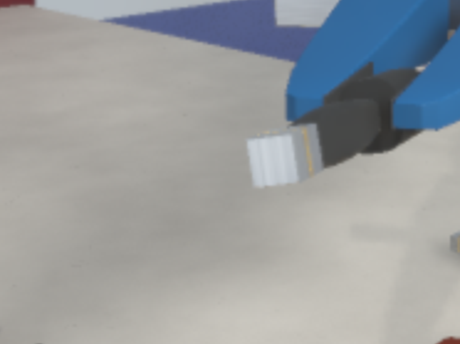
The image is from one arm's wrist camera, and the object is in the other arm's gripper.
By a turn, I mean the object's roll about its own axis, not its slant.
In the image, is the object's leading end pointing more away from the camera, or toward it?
Toward
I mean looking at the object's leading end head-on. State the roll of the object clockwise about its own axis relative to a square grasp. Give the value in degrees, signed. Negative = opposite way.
-11
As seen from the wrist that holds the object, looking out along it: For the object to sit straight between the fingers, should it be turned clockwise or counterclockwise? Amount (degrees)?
Counterclockwise, 11 degrees
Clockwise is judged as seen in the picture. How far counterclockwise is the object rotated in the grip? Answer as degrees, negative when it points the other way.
11
